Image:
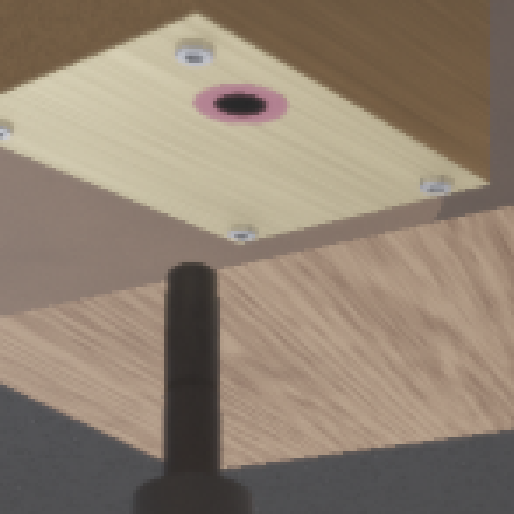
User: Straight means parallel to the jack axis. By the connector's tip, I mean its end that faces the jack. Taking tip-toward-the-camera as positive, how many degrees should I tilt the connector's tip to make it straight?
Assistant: 20 degrees
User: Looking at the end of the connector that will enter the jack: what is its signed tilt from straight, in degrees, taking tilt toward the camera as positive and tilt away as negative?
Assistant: -20°
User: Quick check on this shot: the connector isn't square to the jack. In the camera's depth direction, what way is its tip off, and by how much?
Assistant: Away from the camera, 20°
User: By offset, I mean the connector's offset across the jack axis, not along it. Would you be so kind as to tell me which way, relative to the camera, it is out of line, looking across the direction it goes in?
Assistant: Toward the camera
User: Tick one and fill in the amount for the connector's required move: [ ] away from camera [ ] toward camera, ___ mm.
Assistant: Away from camera, 5 mm
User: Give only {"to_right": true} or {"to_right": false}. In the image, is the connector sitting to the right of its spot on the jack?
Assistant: {"to_right": false}
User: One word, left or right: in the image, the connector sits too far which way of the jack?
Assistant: left
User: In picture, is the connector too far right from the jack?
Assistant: No
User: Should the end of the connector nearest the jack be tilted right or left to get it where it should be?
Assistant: right
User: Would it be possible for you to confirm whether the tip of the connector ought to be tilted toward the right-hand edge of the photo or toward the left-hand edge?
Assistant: It ought to be tilted toward the right-hand edge.
